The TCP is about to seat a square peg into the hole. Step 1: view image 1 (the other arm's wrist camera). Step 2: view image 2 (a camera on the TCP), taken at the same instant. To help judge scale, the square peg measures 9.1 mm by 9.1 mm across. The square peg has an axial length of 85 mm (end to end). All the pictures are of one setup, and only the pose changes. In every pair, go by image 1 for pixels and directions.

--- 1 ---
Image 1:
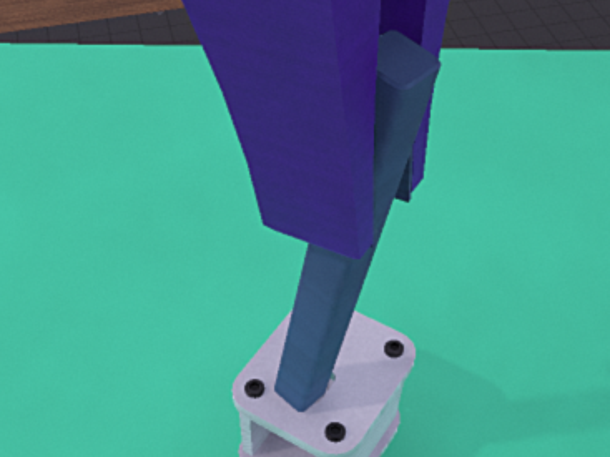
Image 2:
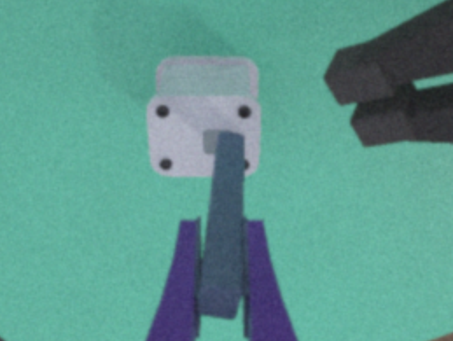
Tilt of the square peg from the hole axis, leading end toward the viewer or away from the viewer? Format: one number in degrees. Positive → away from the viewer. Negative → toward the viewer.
3
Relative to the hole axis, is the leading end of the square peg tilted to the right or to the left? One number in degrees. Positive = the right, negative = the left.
-8
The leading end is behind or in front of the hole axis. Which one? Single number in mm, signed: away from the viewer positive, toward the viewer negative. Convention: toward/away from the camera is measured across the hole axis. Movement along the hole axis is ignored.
-4
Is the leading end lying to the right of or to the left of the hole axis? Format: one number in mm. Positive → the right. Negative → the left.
-2
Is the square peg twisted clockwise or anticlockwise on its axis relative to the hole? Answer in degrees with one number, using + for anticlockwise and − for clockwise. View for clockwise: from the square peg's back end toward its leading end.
-10
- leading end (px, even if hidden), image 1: (299, 390)
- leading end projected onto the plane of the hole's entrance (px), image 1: (299, 393)
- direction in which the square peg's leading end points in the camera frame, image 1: [-0.11, 0.50, 0.86]

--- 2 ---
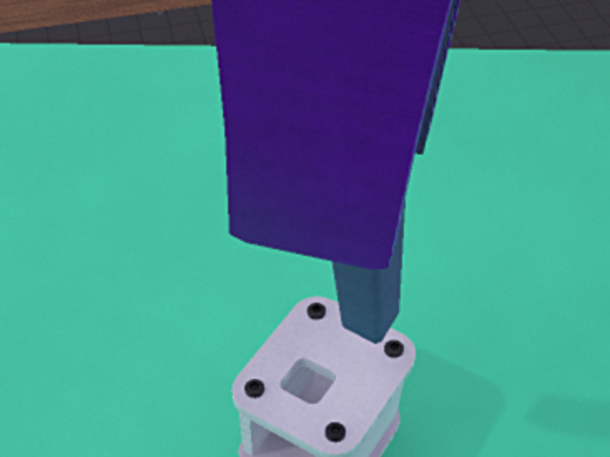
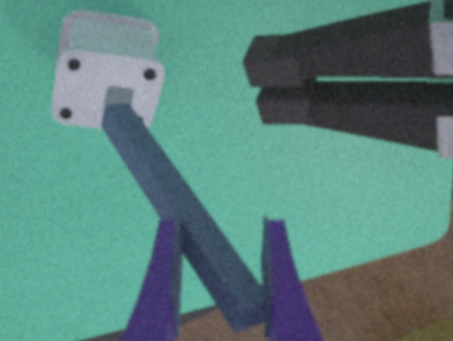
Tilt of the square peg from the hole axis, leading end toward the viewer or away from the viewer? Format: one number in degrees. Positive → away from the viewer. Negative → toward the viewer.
19
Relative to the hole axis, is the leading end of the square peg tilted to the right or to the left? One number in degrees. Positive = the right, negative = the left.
5
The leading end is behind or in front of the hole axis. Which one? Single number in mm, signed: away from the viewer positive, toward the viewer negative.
-1
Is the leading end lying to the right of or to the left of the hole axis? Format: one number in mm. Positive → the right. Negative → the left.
12
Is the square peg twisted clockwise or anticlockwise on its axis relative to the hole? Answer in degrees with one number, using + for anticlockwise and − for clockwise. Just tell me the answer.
0
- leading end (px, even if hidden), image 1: (370, 317)
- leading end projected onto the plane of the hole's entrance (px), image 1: (359, 390)
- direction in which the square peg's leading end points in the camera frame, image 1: [0.15, 0.25, 0.96]

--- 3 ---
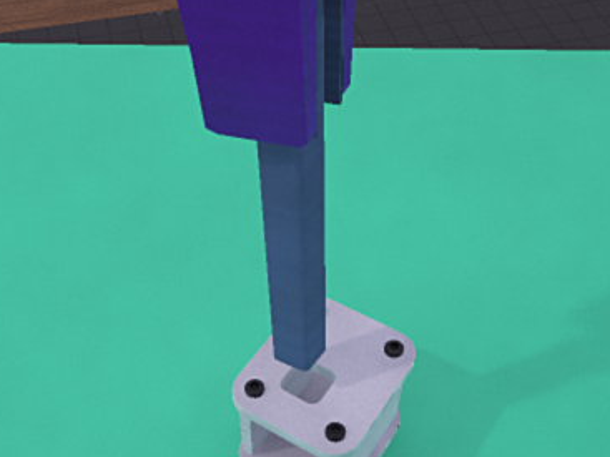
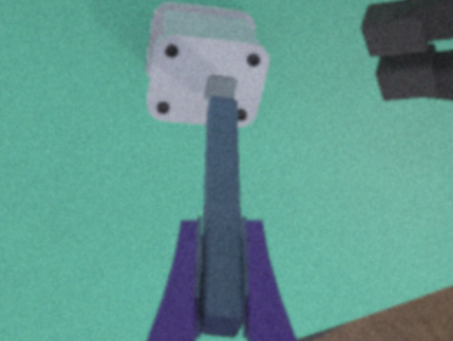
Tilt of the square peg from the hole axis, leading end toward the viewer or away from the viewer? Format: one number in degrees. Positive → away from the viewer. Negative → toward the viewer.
-8
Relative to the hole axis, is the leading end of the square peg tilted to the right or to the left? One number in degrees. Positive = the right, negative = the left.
3
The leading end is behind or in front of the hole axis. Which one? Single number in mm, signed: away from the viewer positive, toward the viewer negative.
1
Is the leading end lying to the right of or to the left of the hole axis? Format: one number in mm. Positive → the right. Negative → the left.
-2
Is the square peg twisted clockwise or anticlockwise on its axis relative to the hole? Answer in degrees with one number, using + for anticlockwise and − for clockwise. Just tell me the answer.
0
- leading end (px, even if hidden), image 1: (300, 353)
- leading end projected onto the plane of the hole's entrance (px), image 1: (299, 375)
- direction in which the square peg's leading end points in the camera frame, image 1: [0.06, 0.67, 0.74]

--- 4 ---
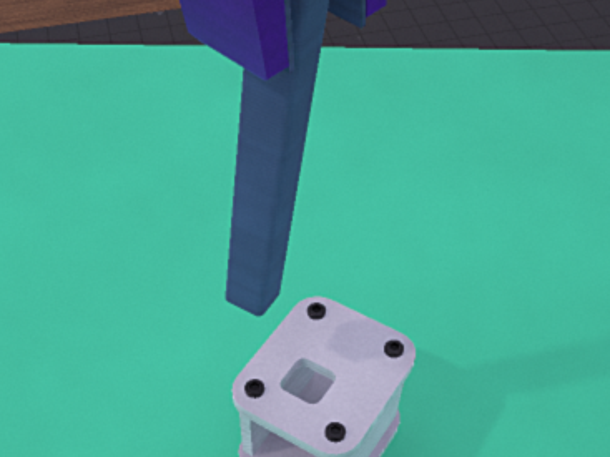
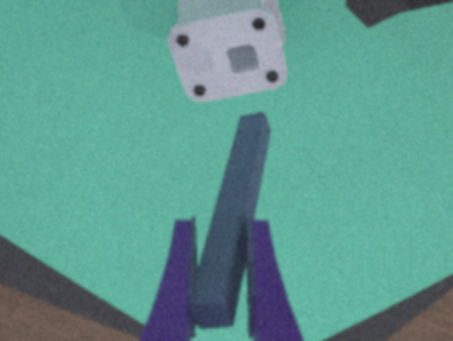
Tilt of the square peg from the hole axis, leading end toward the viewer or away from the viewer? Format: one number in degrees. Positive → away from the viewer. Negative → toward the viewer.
-1
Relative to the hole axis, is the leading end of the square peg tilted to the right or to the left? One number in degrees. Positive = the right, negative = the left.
-7
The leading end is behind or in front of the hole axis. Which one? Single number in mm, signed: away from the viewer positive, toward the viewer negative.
5
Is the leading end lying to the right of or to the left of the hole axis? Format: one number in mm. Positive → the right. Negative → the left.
-12
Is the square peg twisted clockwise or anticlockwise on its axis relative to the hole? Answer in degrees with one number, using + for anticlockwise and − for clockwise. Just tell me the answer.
4
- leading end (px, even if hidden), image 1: (252, 296)
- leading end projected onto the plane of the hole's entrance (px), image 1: (256, 362)
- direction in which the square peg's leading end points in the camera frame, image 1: [-0.10, 0.56, 0.82]

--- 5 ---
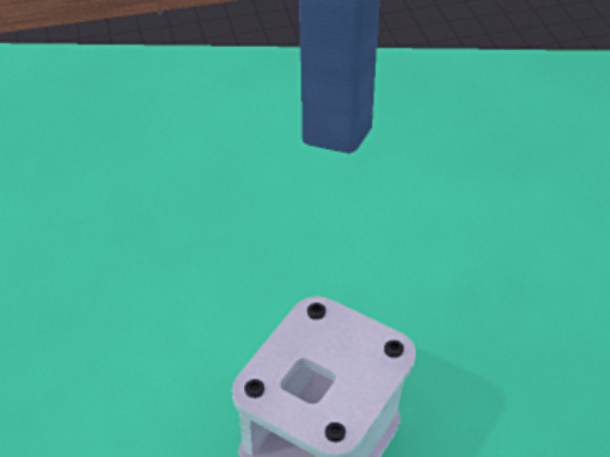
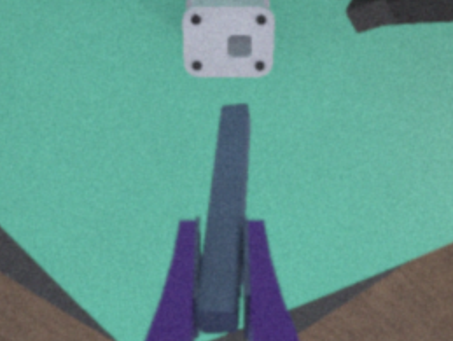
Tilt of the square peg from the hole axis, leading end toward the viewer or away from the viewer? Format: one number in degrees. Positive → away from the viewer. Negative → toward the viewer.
-6
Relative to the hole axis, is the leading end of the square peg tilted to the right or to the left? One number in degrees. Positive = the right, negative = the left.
3
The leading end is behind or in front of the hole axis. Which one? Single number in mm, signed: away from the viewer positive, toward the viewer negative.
2
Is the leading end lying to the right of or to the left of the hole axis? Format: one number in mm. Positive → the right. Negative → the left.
3
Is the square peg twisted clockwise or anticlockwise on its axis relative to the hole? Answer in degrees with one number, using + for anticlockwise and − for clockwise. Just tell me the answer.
9
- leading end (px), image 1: (337, 135)
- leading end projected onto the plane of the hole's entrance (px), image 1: (320, 375)
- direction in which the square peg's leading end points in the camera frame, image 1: [0.05, 0.64, 0.77]
